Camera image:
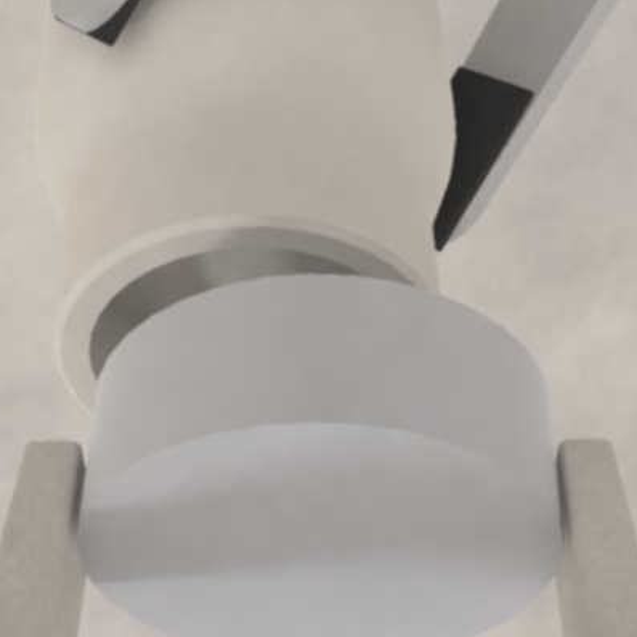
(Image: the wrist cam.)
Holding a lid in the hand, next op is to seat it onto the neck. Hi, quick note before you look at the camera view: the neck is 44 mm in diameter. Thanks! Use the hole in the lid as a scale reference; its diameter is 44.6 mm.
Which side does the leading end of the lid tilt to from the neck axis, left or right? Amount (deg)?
3.8° right
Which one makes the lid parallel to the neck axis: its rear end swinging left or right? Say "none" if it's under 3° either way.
Right
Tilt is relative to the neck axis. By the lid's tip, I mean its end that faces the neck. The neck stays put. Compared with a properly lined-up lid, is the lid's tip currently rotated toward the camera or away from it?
The tip is rotated 2.3° toward the camera.
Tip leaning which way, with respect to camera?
Toward the camera.
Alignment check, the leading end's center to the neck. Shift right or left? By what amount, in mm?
8 mm left
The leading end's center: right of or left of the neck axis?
Right
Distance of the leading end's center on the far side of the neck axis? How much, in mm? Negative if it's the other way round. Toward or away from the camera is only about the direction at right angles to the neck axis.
-4
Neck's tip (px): (252, 357)
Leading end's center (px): (324, 417)
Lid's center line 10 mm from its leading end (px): (322, 497)
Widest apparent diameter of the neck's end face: 378 px
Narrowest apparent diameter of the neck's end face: 237 px
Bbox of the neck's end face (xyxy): [60, 227, 438, 464]
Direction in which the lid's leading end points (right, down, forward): [-0.02, -0.80, 0.60]
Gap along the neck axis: 11 mm
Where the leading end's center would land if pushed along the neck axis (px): (319, 334)
